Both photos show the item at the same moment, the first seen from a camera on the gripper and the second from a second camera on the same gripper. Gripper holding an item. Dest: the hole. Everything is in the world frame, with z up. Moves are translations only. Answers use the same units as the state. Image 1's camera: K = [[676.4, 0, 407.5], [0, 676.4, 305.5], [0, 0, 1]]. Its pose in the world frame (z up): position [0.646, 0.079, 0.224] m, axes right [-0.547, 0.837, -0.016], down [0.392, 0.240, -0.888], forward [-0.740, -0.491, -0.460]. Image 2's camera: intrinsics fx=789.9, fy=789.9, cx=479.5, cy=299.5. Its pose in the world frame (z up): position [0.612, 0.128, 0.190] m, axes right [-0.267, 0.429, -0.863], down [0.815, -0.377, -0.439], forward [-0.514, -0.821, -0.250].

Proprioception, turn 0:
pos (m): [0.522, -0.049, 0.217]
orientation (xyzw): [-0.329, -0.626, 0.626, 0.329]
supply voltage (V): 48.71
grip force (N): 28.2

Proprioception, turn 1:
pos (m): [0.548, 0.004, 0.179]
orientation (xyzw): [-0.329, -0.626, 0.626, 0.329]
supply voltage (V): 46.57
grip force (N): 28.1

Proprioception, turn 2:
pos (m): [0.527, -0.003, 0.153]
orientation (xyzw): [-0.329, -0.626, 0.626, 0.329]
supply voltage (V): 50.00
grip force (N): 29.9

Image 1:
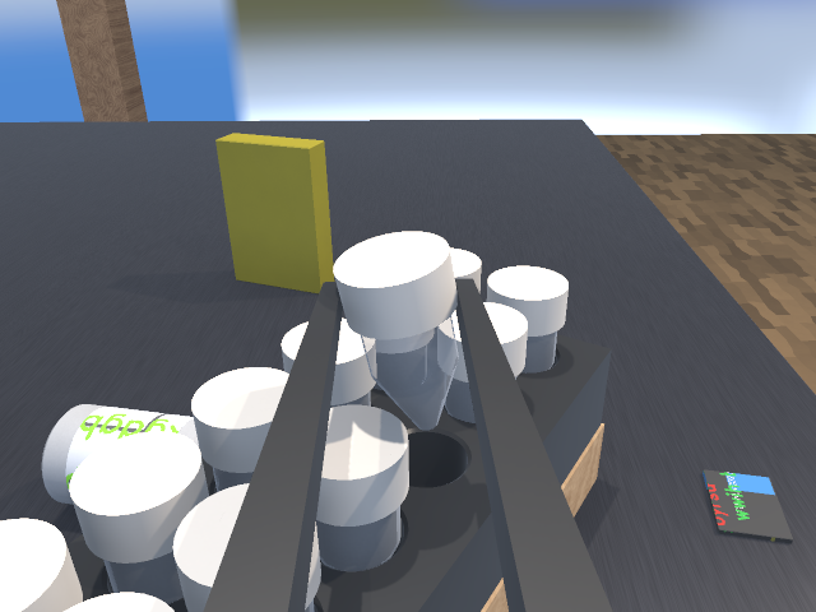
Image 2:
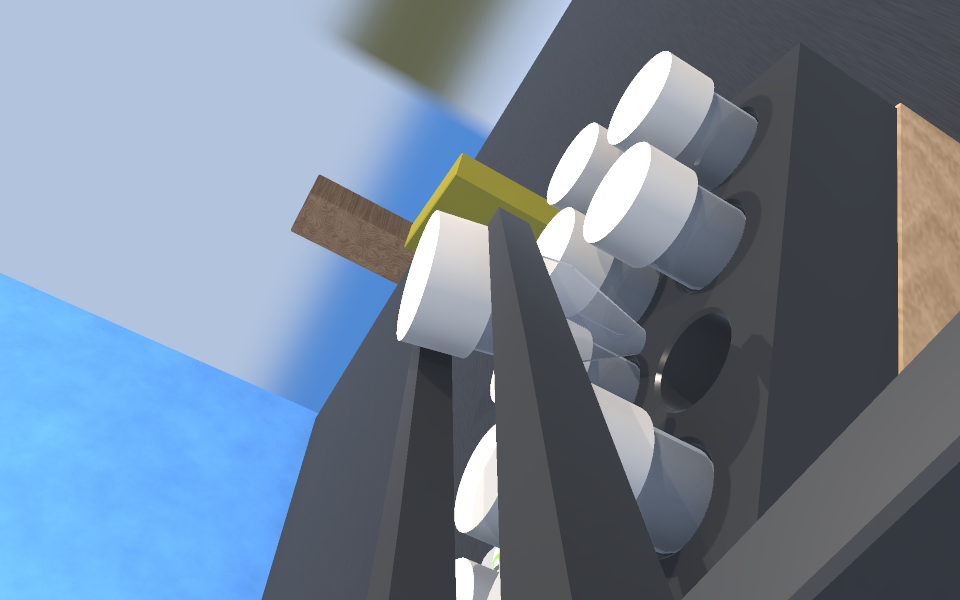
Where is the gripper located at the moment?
[0.527, -0.003, 0.153]
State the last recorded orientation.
[-0.329, -0.626, 0.626, 0.329]
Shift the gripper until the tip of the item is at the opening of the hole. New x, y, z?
[0.522, -0.007, 0.137]
